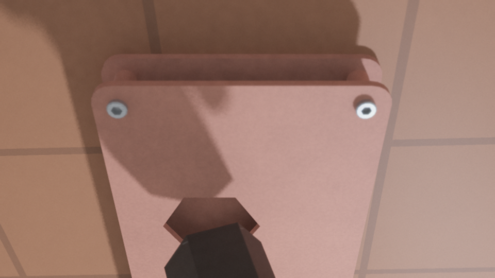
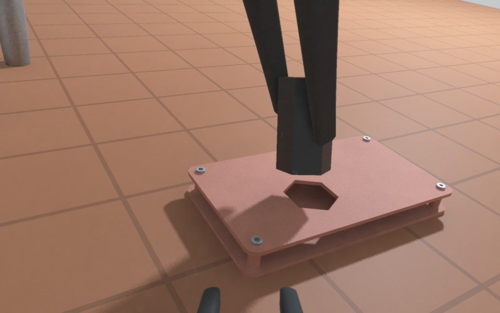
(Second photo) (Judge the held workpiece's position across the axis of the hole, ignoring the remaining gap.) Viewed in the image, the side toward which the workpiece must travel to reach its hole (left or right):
Right
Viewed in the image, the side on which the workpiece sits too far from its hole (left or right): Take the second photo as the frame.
Left
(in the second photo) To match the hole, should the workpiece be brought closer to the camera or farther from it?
Farther
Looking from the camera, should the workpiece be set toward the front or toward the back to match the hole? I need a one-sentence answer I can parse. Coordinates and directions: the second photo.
It should be set toward the back.
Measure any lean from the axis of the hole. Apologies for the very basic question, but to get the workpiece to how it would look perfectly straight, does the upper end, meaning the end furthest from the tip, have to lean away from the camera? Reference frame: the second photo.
No
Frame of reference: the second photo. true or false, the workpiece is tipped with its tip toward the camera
true
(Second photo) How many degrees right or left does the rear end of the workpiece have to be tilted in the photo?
9° right.
